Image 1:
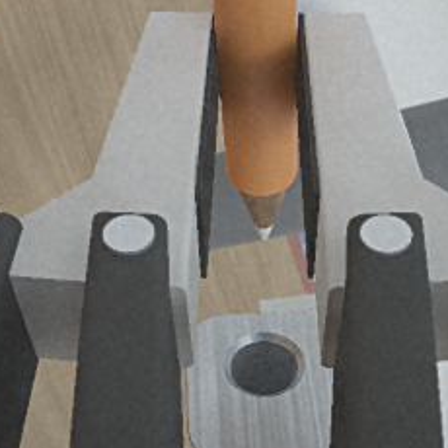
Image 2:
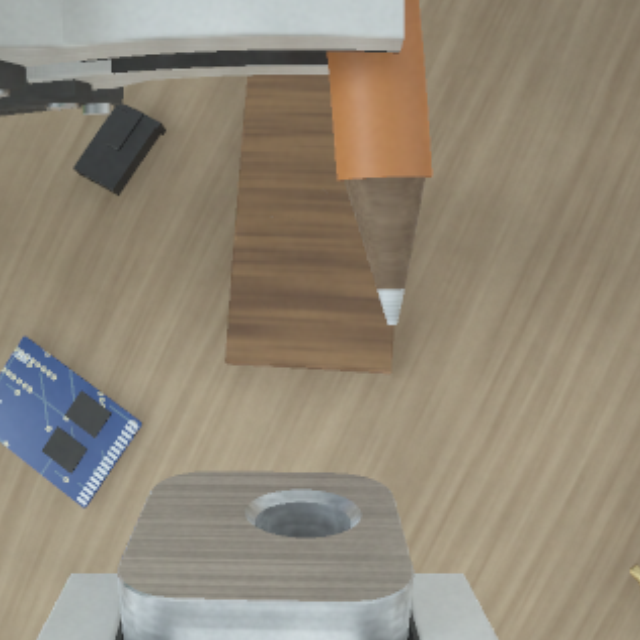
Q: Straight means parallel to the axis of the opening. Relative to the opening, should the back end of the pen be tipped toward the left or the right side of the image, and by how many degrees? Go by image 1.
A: Toward the right side, 2 degrees
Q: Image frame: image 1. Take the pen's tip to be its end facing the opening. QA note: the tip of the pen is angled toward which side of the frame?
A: Right
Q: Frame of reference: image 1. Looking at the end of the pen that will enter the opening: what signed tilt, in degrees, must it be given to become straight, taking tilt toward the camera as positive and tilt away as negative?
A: 5°
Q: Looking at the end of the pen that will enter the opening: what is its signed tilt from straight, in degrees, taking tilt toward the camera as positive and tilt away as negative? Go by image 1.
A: -5°
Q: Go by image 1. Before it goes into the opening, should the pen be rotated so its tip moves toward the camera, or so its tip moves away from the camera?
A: It should be rotated so its tip moves toward the camera.
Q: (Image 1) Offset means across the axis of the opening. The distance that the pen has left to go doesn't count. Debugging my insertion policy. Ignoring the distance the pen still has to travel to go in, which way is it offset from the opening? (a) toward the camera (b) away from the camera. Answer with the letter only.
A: b
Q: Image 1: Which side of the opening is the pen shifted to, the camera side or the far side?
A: The far side, 10.1 mm.
